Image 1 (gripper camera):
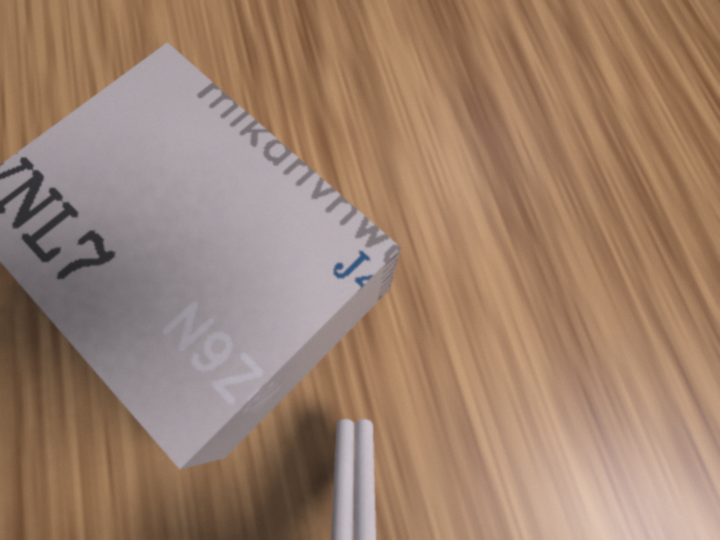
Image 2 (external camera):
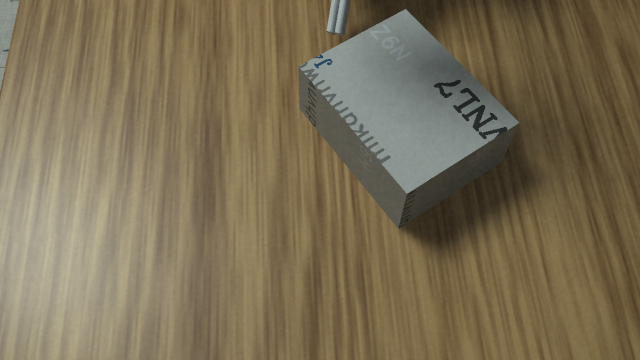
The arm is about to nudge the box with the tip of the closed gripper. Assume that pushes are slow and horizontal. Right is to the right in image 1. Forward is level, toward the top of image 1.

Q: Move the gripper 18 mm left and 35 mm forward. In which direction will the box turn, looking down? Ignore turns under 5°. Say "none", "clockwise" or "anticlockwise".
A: anticlockwise
